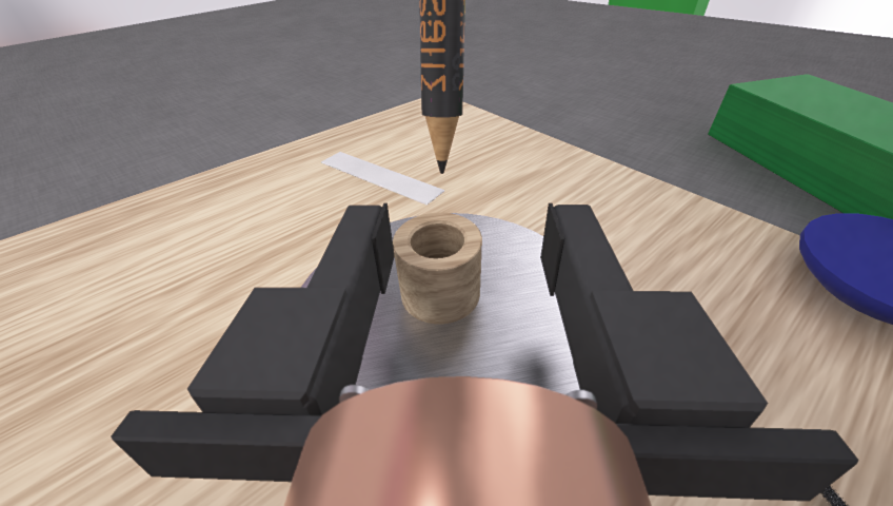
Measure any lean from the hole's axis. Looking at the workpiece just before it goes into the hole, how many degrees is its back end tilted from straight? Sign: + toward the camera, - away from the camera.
-14°
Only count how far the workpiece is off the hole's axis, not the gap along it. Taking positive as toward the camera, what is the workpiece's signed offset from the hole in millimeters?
-4.5 mm
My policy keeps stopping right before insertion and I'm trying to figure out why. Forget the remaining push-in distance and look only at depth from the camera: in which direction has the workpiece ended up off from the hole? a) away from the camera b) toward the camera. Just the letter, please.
a
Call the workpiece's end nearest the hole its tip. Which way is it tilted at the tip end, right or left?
left
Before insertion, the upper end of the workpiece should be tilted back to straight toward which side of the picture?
Left
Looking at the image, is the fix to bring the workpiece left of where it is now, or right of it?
The fix is to bring it left.
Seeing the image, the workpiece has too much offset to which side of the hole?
The right
